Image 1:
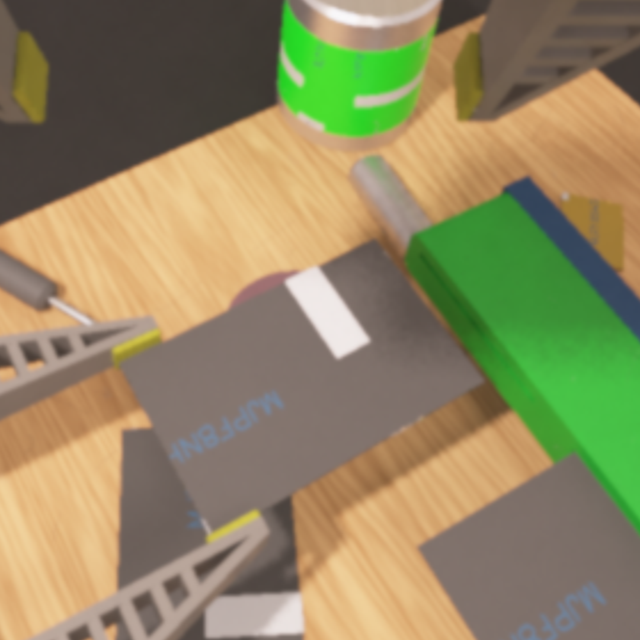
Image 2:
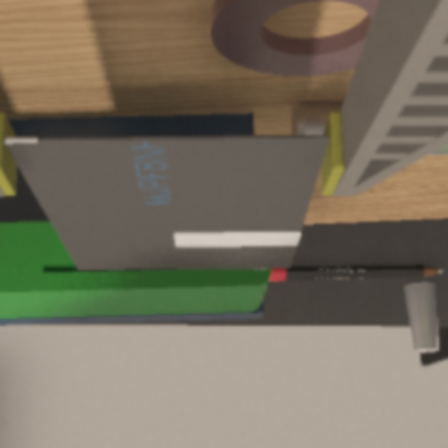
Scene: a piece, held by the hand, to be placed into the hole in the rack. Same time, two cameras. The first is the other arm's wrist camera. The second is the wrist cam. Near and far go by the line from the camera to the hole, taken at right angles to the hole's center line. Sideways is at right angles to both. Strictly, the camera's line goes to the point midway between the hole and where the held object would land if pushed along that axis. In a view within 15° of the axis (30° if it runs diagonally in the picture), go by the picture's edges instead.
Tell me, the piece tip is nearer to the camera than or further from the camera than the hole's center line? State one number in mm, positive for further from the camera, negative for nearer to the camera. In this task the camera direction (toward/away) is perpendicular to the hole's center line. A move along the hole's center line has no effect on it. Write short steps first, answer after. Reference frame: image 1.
Image 1: tip at (427, 306), hole at (474, 324)
Image 2: tip at (184, 267), hole at (146, 266)
Let g be the gap along the axis, d the offset away from image 1's camera, and s the offset downward in image 1
s ≈ -10.5 mm
In image 1 it looks 9.5 mm out along the axis: 0.89 g + 0.46 d + 0.01 s = 9.5
In image 2 it looks -2.1 mm out along the axis: 0.24 g + 0.83 d + 0.51 s = -2.1
Solving: g = 10.3 mm, d = 0.9 mm
=> 0.9
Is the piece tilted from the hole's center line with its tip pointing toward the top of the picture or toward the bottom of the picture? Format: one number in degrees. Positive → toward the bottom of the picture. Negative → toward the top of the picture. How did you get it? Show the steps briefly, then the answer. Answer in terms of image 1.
Tip at (427, 306)
50 mm back along its center line: (281, 384)
If it were straight, that would be at (278, 379)
The difference has a component of 5.4 px toward the bottom of the picture
At about 3.75 px/mm, that's 5.4 / 3.75 = 1.4 mm
Its back end leans asin(1.4 / 50) = 2° that way, so its tip points toward the top of the picture
=> -2
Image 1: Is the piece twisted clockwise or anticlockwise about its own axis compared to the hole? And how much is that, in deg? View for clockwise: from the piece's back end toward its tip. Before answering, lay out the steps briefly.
Across its tip, its midline runs from (377, 241) to (481, 377)
Matched to the hole, that would run from (377, 242) to (482, 376)
So it's rolled about 2° clockwise
=> clockwise, 2°
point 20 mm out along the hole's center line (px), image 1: (418, 352)
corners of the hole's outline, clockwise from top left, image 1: (421, 253), (534, 399), (532, 402), (420, 256)
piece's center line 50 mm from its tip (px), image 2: (175, 206)
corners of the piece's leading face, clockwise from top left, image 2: (84, 266), (284, 265), (284, 268), (84, 269)
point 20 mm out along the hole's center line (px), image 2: (142, 246)
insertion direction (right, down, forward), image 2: [0.00, 0.30, 0.95]
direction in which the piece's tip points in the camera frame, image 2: [0.03, 0.31, 0.95]
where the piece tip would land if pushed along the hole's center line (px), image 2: (184, 276)
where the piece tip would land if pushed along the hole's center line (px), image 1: (455, 292)
